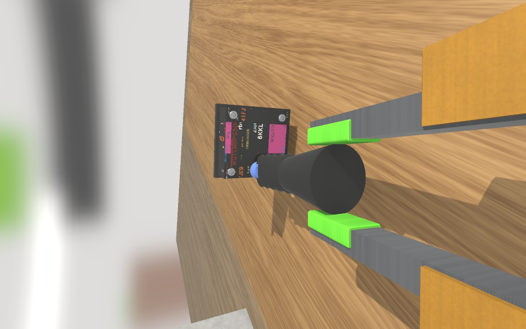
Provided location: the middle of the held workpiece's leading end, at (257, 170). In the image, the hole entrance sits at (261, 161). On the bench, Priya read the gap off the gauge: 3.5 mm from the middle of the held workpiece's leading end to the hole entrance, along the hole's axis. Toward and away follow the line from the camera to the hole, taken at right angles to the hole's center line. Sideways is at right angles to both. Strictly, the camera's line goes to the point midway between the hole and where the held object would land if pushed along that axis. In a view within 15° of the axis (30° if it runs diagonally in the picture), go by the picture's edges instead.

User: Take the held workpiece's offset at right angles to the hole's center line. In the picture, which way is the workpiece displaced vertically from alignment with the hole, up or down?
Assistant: Down
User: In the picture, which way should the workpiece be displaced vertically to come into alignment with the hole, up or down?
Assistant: Up
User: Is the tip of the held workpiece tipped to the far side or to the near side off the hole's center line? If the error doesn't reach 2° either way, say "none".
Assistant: Far side
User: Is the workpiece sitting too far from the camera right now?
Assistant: No
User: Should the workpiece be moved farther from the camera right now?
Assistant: Yes
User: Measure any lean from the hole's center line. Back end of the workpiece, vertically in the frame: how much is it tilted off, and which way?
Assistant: 8°, up
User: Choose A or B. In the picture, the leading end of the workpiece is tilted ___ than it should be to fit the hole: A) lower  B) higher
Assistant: A
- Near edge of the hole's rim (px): (254, 158)
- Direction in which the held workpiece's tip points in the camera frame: [-0.43, -0.02, 0.90]
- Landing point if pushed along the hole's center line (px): (256, 169)
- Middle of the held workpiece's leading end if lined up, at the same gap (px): (263, 162)
